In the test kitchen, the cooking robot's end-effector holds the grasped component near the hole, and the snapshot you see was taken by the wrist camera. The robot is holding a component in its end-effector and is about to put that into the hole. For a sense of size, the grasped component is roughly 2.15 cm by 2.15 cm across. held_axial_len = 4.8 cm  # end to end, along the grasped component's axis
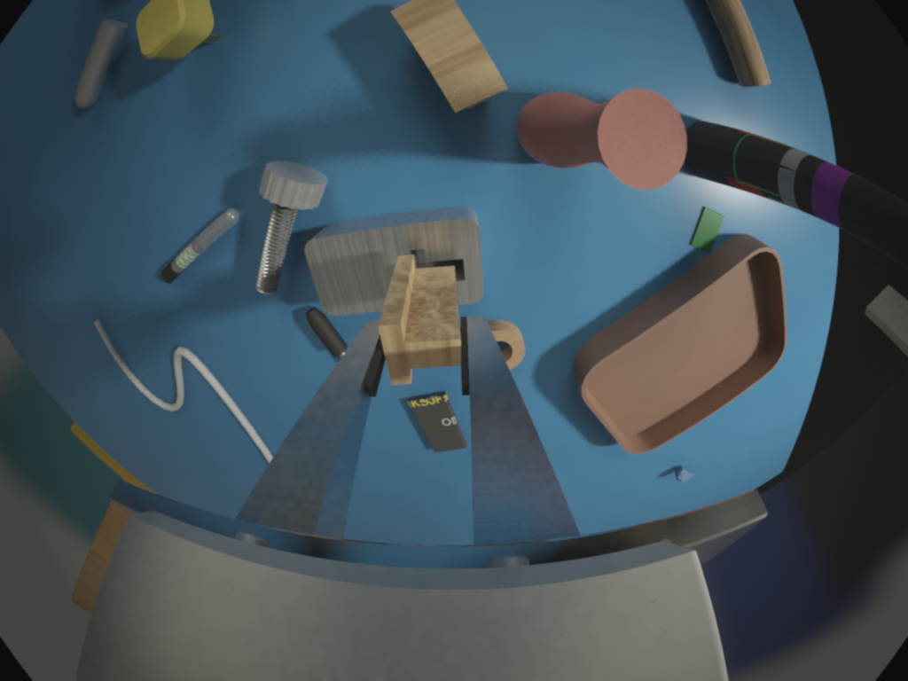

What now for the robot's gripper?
Tilt the component's rear end 2.6° left, pivoting on its tip. Turn it 2.8° counterclockwise, as seen from its rear end. Shift the component 0.4 cm right and 0.1 cm farther from the camera. Then guide it straight in.
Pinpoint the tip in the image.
(428, 278)
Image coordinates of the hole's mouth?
(438, 271)
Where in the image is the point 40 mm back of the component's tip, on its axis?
(424, 337)
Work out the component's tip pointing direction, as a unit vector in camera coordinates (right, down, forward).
[-0.03, -0.59, 0.80]
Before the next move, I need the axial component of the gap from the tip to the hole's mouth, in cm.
0.9 cm
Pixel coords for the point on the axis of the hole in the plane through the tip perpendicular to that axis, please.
(437, 281)
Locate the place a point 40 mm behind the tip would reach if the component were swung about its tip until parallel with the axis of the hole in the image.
(418, 336)
